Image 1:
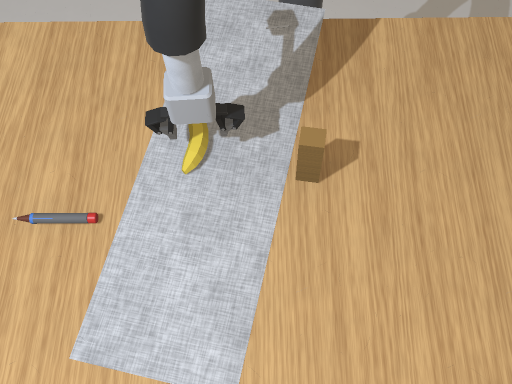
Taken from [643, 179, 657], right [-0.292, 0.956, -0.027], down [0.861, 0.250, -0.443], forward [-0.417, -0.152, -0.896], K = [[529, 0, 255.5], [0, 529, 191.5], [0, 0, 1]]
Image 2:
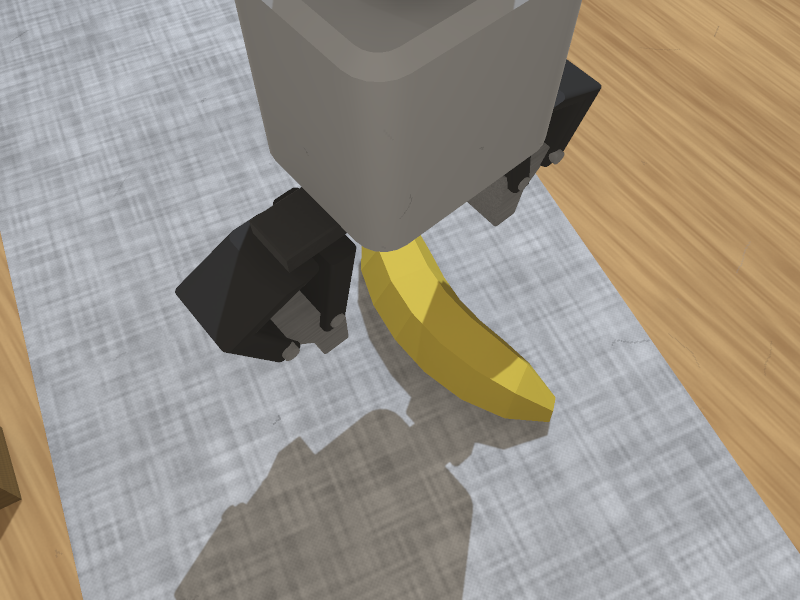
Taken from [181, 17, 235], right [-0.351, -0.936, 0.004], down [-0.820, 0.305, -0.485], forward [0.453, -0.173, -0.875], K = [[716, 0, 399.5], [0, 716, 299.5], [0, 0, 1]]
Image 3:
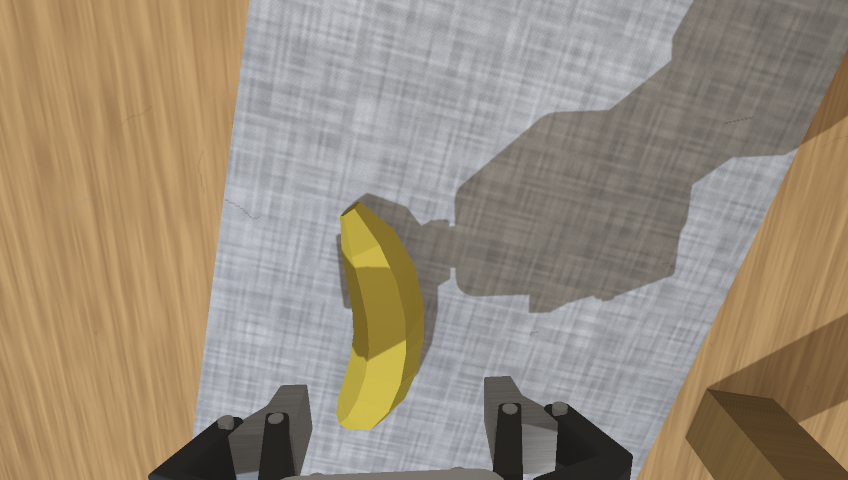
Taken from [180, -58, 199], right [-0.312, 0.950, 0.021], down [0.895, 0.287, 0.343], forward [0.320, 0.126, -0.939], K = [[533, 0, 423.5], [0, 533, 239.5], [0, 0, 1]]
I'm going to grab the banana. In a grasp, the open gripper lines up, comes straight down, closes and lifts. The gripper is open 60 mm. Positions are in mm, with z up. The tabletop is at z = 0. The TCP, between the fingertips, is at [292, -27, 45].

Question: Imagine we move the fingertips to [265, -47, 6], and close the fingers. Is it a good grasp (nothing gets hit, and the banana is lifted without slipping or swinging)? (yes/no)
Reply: yes

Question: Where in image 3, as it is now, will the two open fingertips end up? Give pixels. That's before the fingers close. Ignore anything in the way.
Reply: [296, 275] and [449, 269]

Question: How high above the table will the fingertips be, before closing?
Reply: 6 mm
